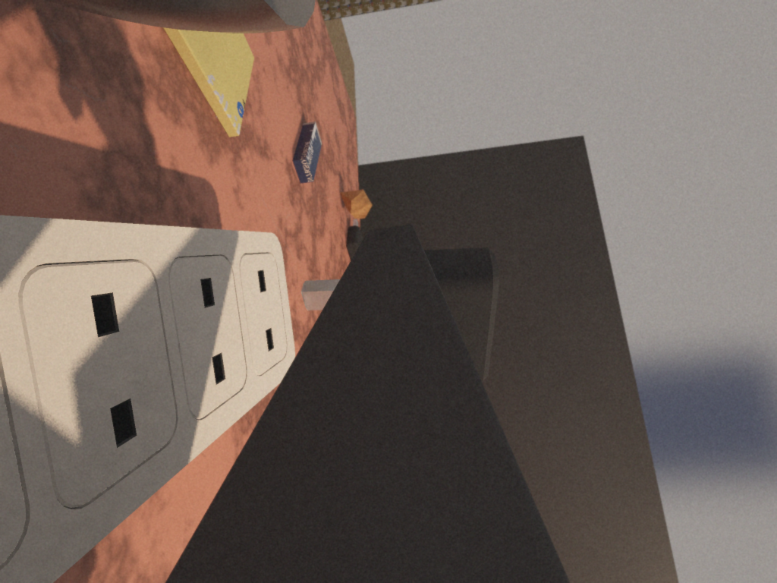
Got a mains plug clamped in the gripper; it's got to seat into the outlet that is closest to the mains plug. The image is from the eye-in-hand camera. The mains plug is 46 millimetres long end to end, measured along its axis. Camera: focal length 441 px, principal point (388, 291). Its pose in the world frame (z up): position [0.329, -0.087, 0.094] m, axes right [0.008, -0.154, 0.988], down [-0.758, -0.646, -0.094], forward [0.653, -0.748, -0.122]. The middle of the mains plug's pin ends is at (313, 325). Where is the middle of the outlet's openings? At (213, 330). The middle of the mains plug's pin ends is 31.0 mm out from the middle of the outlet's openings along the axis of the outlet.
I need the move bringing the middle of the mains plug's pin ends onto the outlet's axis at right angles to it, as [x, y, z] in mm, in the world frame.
[4.2, -3.7, 0.0]
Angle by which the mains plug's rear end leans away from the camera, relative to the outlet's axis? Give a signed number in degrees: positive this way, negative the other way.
3
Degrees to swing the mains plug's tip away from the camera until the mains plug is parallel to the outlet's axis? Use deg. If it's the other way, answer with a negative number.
3
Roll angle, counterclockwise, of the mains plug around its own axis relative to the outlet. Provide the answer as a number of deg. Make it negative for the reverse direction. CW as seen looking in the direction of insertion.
37
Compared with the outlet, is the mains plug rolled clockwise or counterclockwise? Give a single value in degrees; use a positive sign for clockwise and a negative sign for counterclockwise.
-37
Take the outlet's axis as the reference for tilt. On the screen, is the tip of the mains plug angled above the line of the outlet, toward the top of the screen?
Yes
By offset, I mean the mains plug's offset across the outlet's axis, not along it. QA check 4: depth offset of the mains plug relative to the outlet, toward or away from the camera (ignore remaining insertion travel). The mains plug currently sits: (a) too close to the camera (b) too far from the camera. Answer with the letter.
a
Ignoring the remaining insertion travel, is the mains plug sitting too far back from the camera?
No.
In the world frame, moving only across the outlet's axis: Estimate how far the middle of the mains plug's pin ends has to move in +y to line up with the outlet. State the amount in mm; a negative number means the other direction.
-3.7
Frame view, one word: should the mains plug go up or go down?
up
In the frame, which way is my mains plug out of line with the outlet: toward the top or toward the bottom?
bottom
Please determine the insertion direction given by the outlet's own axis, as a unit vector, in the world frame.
[0.00, 0.00, -1.00]
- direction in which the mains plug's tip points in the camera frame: [-1.00, 0.04, 0.08]
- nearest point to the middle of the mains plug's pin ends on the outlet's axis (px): (318, 321)
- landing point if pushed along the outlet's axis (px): (203, 335)
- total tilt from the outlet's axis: 4°
